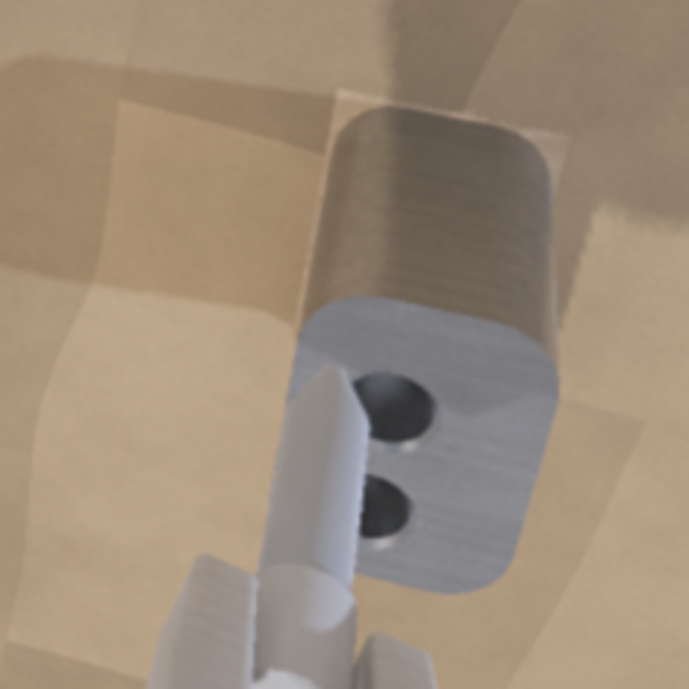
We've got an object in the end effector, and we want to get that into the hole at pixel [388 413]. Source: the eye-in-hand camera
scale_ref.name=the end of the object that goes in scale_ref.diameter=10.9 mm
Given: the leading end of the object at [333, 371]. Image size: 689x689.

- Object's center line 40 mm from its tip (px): [298, 616]
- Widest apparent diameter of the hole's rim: 92 px
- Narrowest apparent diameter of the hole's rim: 68 px
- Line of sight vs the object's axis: 42°
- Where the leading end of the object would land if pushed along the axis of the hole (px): [339, 330]
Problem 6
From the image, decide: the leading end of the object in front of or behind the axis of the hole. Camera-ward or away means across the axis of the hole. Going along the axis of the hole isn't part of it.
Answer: In front
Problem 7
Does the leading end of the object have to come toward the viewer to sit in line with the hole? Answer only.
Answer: No
